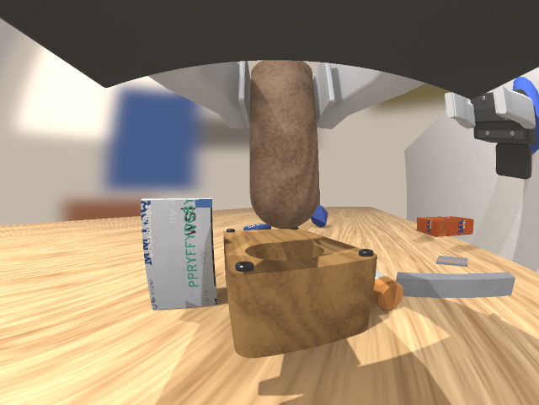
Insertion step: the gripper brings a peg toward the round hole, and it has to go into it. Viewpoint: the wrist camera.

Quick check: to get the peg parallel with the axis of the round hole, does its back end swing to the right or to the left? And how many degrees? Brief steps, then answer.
Lower end at (284, 228)
50 mm back along its center line: (283, 119)
If it were straight, that would be at (283, 119)
The difference has a component of 0.0 px to the right
At about 2.15 px/mm, that's 0.0 / 2.15 = 0.0 mm
Its back end leans asin(0.0 / 50) = 0° that way
Answer: 0°
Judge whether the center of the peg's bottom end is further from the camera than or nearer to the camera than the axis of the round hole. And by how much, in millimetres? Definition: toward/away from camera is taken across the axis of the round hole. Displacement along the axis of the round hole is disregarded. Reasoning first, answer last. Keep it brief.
Lower end at (284, 228), round hole at (284, 249)
Gap along the axis ≈ 10.3 mm
Pushed straight in, it lands at (285, 250)
Its miss has a component of 1.0 px nearer to the camera
Scale that way ≈ 0.51 px/mm
Offset = 1.0 / 0.51 = 2.0 mm
Answer: nearer, 2.0 mm
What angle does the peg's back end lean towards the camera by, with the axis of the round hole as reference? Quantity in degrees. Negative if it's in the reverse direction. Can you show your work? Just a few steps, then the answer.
Lower end at (284, 228)
50 mm back along its center line: (283, 119)
If it were straight, that would be at (283, 119)
The difference has a component of 0.0 px nearer to the camera
At about 0.78 px/mm, that's 0.0 / 0.78 = 0.0 mm
Its back end leans asin(0.0 / 50) = 0° that way
Answer: 0
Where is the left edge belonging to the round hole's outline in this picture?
(245, 249)
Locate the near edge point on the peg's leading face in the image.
(284, 229)
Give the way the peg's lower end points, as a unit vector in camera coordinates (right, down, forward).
[0.01, 1.00, 0.01]
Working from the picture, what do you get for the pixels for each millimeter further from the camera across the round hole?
0.5
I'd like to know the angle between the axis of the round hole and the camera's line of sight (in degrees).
77°
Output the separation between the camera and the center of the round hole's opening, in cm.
9.9 cm
